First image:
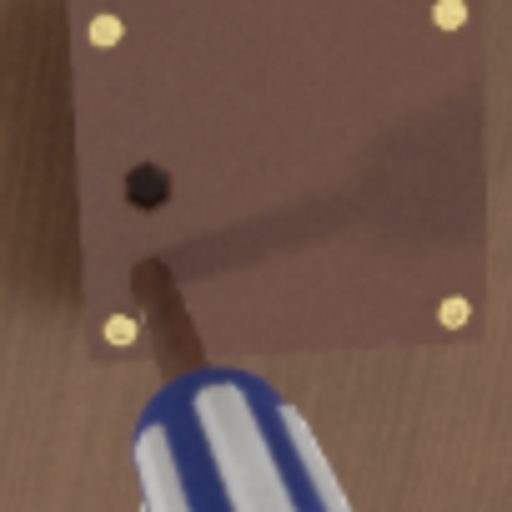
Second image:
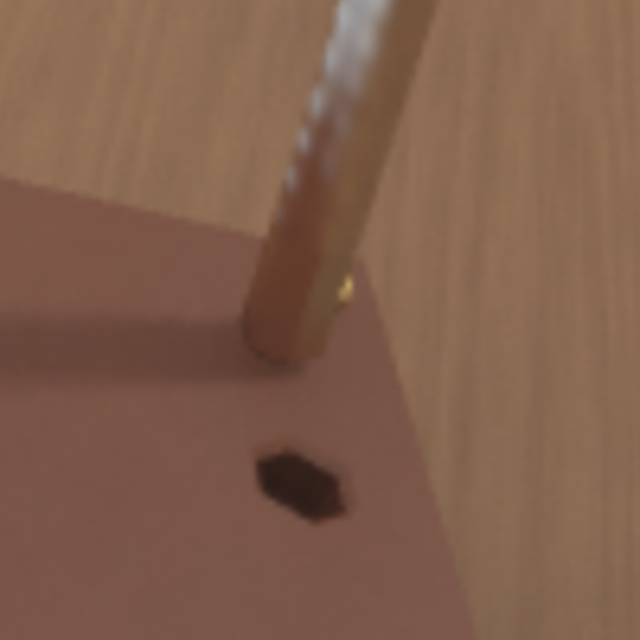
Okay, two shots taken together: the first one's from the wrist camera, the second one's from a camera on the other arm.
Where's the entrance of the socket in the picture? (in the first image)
(147, 187)
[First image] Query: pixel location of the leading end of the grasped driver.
(149, 276)
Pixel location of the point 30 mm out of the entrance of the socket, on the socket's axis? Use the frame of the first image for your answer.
(148, 228)
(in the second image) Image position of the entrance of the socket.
(304, 479)
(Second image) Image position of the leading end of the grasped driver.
(279, 343)
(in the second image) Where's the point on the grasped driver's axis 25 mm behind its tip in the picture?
(372, 53)
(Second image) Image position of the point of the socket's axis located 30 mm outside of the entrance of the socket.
(489, 155)
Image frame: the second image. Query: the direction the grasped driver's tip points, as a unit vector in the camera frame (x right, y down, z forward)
[-0.31, 0.90, 0.30]
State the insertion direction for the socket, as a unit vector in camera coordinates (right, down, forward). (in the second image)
[-0.46, 0.82, 0.35]
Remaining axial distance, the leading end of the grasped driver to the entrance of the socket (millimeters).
0.6 mm
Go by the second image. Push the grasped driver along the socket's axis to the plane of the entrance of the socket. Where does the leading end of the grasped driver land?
(275, 349)
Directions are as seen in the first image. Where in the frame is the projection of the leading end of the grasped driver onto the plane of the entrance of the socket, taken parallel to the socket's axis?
(149, 275)
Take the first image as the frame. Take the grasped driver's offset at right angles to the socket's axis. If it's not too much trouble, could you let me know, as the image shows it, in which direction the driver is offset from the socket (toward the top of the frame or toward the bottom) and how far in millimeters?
Toward the bottom of the frame, 13.9 mm
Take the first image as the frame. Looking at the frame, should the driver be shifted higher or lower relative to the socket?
Higher
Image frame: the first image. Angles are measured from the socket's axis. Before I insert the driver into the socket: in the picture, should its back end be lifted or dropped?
Lifted
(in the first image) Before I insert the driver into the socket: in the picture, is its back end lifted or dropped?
Dropped
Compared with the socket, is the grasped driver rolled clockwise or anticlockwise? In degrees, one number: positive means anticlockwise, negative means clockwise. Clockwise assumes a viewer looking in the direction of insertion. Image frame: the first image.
-4
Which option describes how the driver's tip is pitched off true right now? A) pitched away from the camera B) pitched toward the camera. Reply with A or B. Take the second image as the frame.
B
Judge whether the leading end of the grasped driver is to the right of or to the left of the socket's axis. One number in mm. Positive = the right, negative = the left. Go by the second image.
-6.5
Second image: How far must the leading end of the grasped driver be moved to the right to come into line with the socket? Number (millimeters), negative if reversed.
6.5
